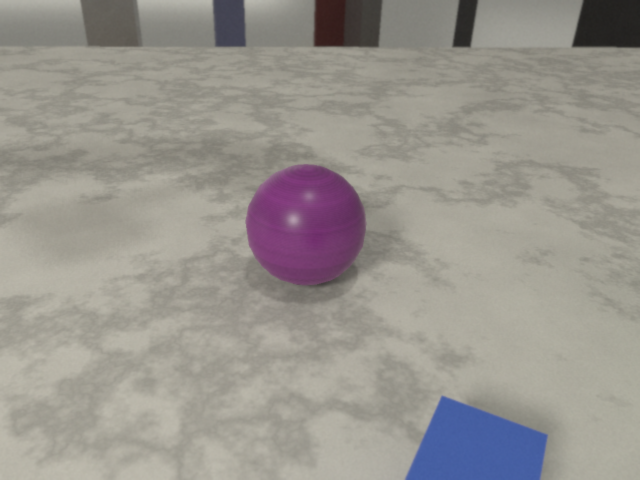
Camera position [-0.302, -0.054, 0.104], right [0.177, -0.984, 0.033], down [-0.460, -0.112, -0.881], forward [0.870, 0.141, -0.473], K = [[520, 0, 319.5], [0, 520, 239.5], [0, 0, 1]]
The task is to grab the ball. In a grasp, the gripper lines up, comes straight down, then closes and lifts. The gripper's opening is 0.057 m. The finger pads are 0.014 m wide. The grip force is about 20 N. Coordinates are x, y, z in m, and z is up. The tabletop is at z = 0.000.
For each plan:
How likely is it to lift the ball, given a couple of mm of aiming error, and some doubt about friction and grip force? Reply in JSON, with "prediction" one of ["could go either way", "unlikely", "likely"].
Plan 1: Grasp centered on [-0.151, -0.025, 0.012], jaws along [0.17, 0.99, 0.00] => {"prediction": "likely"}
